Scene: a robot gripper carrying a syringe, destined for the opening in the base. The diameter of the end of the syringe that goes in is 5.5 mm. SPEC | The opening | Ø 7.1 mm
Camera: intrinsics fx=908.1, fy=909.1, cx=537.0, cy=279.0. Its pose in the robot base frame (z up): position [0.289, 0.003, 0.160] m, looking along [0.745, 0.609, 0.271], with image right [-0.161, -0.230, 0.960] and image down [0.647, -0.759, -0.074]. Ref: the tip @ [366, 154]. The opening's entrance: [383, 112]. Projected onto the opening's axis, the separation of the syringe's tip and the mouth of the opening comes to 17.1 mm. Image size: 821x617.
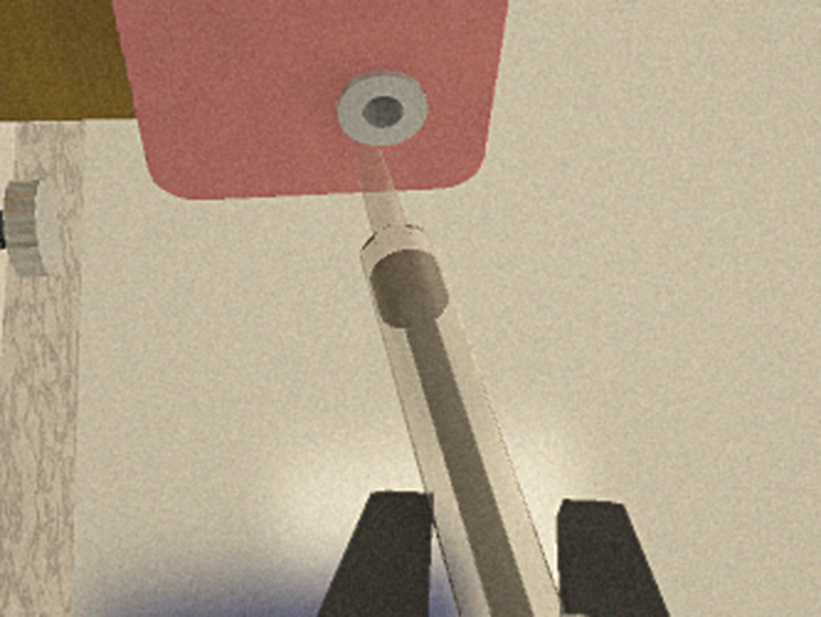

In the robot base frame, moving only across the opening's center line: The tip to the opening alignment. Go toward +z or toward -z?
+z

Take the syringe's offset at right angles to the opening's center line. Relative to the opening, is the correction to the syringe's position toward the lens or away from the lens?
Away from the lens

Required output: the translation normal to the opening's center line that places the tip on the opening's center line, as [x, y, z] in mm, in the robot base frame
[5.7, 0.0, 4.9]

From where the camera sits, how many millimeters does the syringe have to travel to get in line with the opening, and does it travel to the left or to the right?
3.9 mm, to the right

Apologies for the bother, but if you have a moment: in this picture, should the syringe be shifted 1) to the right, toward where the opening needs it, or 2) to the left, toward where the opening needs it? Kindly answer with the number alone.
1

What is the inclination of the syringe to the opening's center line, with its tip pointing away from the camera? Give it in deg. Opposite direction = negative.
2

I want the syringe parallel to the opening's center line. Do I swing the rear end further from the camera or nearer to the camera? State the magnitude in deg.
further, 2°

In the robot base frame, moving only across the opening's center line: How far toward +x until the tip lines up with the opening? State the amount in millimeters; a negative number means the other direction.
5.7

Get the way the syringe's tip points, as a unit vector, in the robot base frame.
[0.06, 1.00, -0.08]

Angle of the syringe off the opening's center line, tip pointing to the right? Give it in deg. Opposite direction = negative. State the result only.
-5

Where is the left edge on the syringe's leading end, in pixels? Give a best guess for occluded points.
[353, 157]

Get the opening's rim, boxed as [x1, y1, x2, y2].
[362, 96, 403, 127]

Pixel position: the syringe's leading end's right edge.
[380, 151]

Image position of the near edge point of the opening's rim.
[380, 96]

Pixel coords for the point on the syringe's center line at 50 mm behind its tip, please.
[447, 408]

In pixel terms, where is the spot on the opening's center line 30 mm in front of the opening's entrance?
[407, 237]

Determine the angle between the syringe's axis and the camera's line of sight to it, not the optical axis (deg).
40°

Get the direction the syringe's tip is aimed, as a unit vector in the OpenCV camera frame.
[-0.32, -0.71, 0.63]

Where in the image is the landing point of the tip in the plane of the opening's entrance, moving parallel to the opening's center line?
[355, 86]
